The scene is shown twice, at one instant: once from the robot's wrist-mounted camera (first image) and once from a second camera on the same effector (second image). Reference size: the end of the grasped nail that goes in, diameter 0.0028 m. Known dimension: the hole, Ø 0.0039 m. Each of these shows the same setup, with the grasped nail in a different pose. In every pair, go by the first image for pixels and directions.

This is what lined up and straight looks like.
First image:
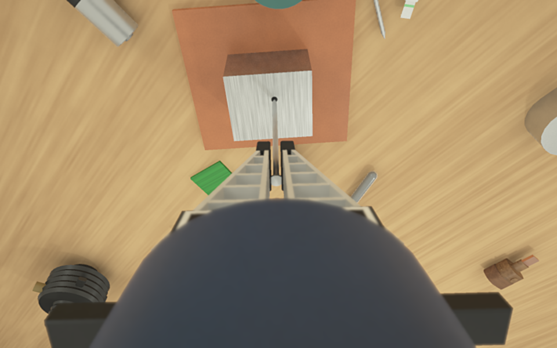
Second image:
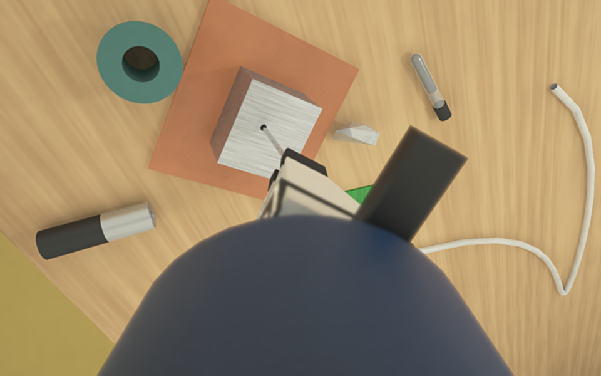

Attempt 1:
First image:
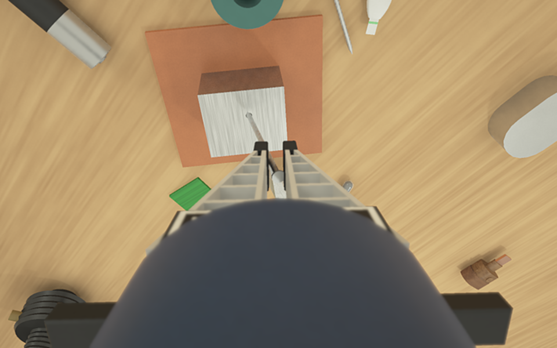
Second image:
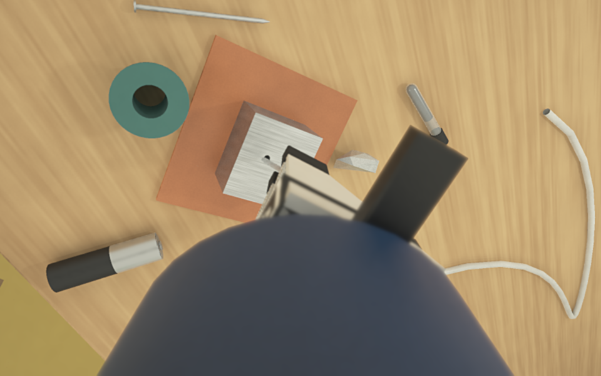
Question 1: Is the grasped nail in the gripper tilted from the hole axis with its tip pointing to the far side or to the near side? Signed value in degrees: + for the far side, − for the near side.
5
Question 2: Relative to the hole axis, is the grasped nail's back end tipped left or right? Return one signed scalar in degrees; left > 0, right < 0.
-10
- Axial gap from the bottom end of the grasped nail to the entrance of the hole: 1.7 mm
